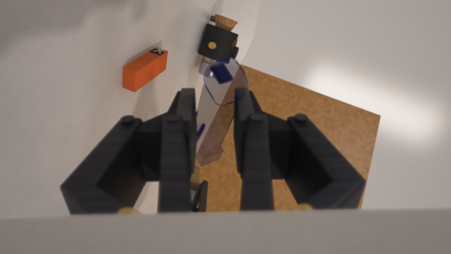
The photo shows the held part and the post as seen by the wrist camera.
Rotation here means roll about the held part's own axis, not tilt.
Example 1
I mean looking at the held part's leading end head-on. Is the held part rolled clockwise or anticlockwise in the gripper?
clockwise
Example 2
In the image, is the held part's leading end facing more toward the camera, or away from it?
away
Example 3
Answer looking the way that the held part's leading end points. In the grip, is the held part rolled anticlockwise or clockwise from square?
anticlockwise
